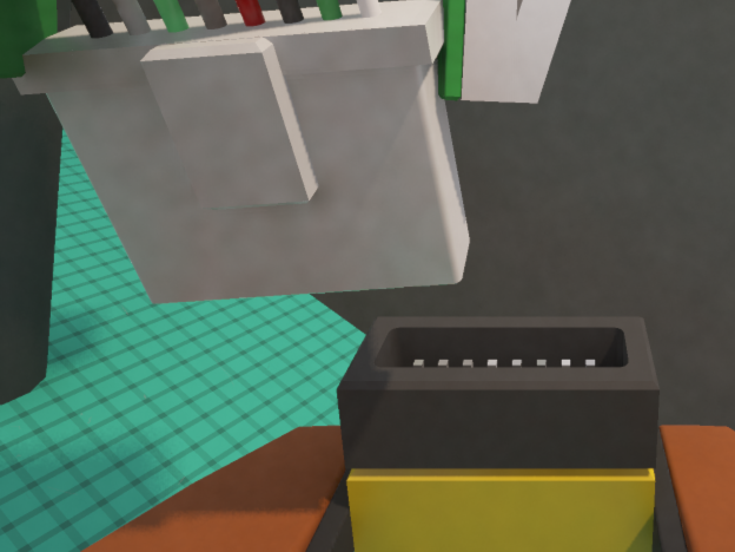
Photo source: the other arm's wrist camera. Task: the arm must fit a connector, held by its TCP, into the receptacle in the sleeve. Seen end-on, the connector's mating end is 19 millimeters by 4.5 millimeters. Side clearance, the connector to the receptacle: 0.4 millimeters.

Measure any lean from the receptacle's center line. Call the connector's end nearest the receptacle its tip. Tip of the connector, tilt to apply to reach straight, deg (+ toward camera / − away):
10°
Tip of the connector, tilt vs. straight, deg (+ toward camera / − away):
-10°
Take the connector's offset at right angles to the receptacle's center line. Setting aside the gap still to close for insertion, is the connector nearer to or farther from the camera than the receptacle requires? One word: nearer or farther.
nearer
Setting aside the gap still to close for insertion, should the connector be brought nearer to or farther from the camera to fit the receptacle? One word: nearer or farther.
farther
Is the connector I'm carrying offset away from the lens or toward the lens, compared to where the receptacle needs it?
It's offset toward the lens.
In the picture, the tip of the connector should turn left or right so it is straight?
left
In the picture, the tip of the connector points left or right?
right
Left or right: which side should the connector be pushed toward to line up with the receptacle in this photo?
right
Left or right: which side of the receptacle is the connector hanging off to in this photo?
left
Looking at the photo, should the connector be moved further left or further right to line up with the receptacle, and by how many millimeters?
Further right, 12 mm
